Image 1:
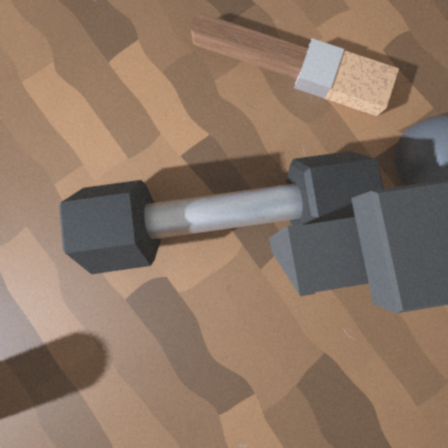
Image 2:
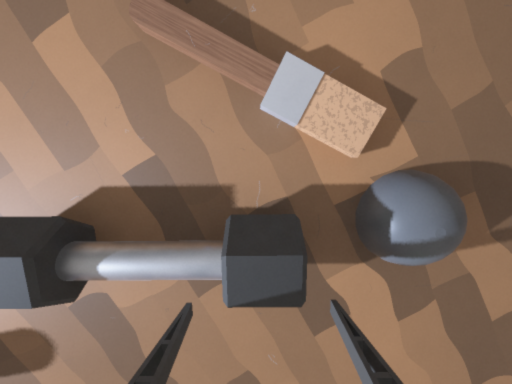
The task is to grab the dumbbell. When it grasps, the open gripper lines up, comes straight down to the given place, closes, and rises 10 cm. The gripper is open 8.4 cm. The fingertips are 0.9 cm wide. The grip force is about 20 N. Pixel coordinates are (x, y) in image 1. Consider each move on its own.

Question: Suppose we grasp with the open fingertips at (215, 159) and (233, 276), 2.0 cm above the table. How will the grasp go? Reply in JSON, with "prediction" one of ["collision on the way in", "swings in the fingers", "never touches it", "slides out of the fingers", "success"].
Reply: {"prediction": "success"}

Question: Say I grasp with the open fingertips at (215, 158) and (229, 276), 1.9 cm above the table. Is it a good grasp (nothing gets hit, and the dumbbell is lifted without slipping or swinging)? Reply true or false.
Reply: true

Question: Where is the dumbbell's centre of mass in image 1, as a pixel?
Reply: (223, 211)

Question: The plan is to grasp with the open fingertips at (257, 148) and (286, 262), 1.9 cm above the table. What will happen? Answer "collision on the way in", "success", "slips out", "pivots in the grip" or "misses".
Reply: pivots in the grip

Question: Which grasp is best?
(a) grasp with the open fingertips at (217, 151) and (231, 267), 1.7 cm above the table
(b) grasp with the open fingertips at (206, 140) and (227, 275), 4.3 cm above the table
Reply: (a)

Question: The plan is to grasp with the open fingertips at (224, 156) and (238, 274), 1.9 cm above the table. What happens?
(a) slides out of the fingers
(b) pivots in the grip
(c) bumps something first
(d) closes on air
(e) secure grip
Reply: e
